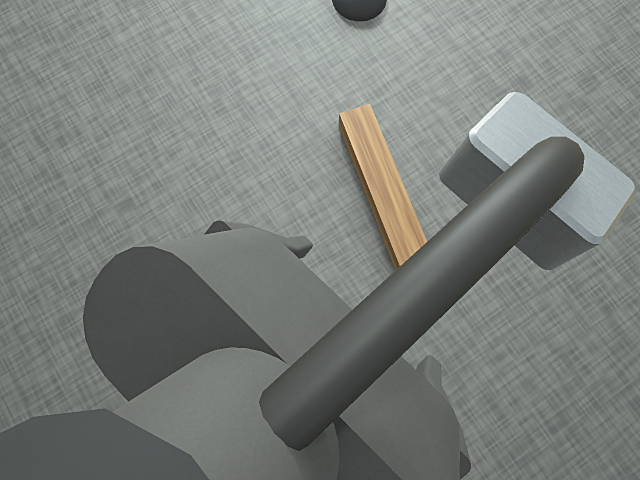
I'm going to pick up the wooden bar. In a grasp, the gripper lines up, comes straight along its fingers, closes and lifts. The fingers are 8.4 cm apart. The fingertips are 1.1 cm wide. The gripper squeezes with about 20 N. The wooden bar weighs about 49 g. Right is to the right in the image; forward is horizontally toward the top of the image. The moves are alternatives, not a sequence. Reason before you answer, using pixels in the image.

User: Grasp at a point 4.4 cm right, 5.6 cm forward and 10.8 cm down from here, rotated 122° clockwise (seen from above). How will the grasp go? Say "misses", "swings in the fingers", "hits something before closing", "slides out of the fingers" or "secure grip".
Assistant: Open fingertips: (353, 257) and (455, 232)
Their height above the table: 1.9 cm
Way in: clear.
The fingers overlap it by 0.5 cm from their tips.
Width at the pads: 2.7 cm
Once gripped, the pads press on it head-on.
Weight: about 49 g
Center of mass: (383, 187)
The pads can hold that.
Answer: secure grip

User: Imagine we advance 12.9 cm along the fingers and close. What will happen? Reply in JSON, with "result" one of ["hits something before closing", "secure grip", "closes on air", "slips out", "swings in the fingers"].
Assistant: Open fingertips: (357, 232) and (435, 303)
Their height above the table: 1.0 cm
Way in: clear.
The fingers overlap it by 1.0 cm from their tips.
They meet a corner or a slope.
That's too steep for friction to hold.
Answer: {"result": "slips out"}

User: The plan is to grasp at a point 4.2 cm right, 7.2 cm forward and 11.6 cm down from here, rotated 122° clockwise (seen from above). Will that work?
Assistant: Open fingertips: (350, 239) and (448, 215)
Their height above the table: 1.1 cm
Way in: clear.
The fingers overlap it by 1.4 cm from their tips.
Width at the pads: 2.8 cm
Once gripped, the pads press on it about 5° from head-on.
Weight: about 49 g
Center of mass: (383, 187)
The pads can hold that.
Answer: Yes

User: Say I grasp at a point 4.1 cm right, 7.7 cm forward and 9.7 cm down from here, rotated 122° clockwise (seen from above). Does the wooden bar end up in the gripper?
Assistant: Open fingertips: (350, 228) and (454, 202)
Their height above the table: 3.0 cm
Way in: clear.
Between the pads: nothing. They close 0.7 cm short of it.
Answer: No.

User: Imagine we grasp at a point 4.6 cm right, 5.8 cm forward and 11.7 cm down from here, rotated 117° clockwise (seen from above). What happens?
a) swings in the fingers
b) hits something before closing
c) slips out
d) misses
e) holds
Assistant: Open fingertips: (357, 260) and (453, 228)
Their height above the table: 1.0 cm
Way in: clear.
The fingers overlap it by 1.5 cm from their tips.
Width at the pads: 2.7 cm
Once gripped, the pads press on it head-on.
Weight: about 49 g
Center of mass: (383, 187)
The pads can hold that.
Answer: e

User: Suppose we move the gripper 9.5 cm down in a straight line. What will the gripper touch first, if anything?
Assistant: Path of the gripper's tip: (363, 304) to (352, 315)
Height above the table: 12.7 cm to 3.2 cm
Nothing is in the way.
Answer: Nothing

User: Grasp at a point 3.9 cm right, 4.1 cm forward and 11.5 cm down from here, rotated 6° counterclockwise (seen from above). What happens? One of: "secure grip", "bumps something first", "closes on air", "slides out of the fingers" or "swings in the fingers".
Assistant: Open fingertips: (356, 234) and (441, 296)
Their height above the table: 1.2 cm
Way in: clear.
The fingers overlap it by 1.0 cm from their tips.
They meet a corner or a slope.
That's too steep for friction to hold.
Answer: slides out of the fingers
